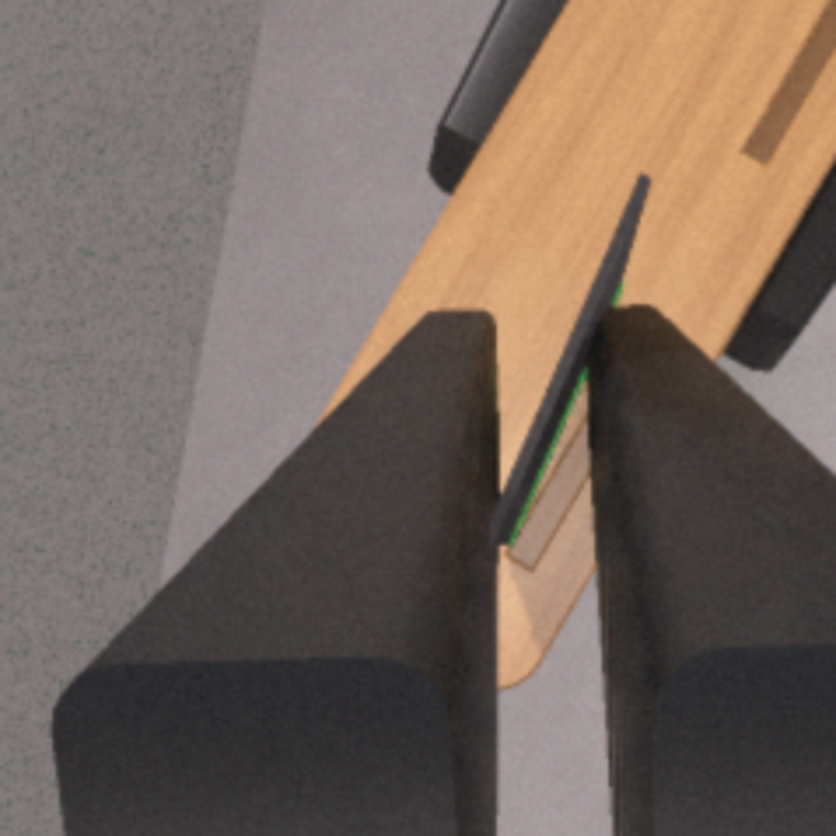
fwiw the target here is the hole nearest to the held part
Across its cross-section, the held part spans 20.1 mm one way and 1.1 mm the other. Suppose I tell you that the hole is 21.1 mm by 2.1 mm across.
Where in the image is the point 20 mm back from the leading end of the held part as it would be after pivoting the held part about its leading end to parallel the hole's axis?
[562, 400]
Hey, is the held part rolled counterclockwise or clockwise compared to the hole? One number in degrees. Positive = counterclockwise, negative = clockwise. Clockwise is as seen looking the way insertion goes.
+7
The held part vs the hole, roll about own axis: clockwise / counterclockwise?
counterclockwise
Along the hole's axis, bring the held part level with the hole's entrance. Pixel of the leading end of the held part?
[560, 421]
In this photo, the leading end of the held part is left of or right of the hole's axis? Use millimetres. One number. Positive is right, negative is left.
-2.3
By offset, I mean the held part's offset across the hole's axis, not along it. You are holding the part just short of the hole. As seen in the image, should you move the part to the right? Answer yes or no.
Yes
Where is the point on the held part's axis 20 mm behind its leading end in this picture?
[562, 400]
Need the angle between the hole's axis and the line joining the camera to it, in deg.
3
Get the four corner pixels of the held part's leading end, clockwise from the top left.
[606, 293], [620, 299], [513, 546], [499, 540]
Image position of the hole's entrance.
[590, 440]
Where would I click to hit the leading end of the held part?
[560, 419]
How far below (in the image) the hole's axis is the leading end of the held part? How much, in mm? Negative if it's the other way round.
-1.5
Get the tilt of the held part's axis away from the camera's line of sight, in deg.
4
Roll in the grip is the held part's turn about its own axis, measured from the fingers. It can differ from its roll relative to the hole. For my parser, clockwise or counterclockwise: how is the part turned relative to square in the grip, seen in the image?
clockwise
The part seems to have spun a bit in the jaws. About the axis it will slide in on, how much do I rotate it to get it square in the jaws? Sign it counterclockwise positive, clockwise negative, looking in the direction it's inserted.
25°
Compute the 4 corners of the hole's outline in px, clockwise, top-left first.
[648, 313], [672, 327], [531, 568], [507, 554]
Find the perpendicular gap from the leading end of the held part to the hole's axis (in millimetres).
2.7
